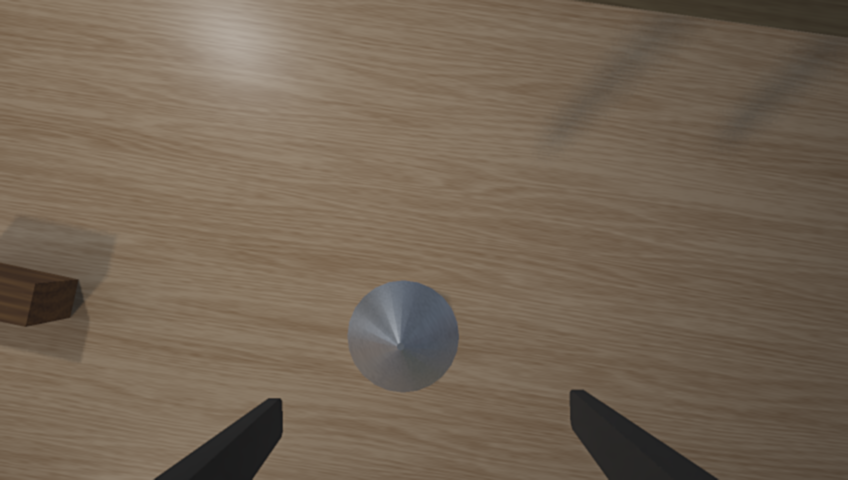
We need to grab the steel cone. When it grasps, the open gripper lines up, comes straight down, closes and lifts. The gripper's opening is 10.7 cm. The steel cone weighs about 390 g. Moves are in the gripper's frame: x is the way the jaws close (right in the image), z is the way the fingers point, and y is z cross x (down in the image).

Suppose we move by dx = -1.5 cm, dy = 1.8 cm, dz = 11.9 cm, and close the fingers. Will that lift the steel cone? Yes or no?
No

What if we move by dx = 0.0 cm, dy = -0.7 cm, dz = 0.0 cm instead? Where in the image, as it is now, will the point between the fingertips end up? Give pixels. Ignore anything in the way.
(425, 392)

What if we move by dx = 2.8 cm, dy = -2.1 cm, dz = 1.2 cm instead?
(494, 345)

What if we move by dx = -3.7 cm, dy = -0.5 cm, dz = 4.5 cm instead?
(348, 366)

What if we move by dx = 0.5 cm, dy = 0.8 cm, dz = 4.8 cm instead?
(436, 389)

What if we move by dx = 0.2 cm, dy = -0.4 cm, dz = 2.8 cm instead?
(429, 376)

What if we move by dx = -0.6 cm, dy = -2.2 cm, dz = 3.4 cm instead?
(412, 334)
